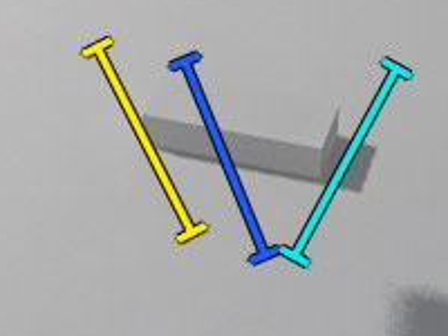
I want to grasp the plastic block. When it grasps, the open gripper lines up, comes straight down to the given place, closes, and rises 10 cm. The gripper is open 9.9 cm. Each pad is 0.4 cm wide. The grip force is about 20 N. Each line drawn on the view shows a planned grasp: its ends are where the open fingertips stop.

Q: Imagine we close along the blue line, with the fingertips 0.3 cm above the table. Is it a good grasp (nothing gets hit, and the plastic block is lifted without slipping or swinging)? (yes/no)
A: yes
